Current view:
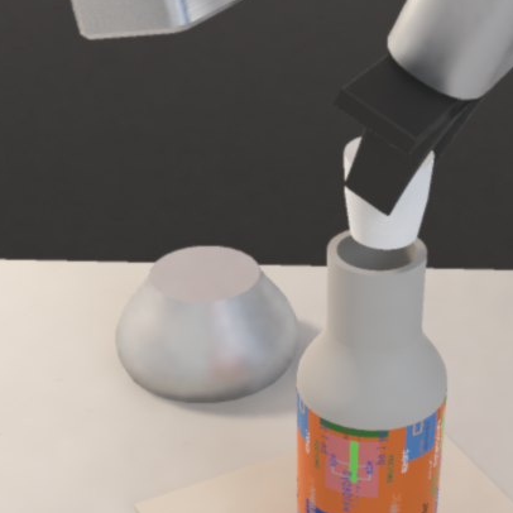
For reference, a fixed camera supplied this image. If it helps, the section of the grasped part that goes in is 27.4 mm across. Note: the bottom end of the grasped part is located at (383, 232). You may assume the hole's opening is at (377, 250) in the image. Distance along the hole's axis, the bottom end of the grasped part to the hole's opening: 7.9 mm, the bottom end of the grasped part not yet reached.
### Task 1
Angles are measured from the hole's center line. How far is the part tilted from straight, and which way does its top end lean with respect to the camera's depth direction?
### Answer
2 degrees, top end toward the camera
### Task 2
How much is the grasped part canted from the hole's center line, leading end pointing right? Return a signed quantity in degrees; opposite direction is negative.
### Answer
-1
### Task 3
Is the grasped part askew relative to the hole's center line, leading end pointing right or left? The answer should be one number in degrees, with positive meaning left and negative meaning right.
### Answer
1
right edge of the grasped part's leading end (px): (417, 233)
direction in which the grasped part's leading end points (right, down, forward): [-0.03, 0.83, 0.56]
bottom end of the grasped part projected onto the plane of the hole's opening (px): (382, 252)
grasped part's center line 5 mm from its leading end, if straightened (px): (384, 219)
